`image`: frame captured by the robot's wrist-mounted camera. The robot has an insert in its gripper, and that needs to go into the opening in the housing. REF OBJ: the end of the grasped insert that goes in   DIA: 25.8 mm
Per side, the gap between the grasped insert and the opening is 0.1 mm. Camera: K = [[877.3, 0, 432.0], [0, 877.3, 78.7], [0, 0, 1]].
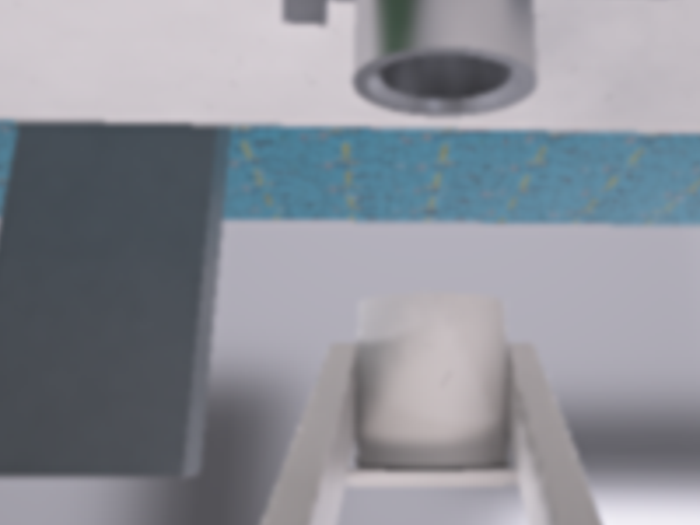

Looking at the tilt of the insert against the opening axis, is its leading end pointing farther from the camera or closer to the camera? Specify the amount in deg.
0.1 degrees farther
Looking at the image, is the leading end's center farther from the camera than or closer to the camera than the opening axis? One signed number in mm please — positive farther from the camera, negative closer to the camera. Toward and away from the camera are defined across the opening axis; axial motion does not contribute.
-1
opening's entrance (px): (445, 85)
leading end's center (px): (432, 304)
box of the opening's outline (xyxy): [378, 58, 511, 108]
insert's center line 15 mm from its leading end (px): (432, 394)
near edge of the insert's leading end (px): (431, 292)
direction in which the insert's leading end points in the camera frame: [0.00, -0.92, 0.38]
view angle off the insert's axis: 81.8 degrees
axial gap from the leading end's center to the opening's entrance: 42 mm
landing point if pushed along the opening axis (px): (432, 83)
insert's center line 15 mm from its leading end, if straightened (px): (432, 395)
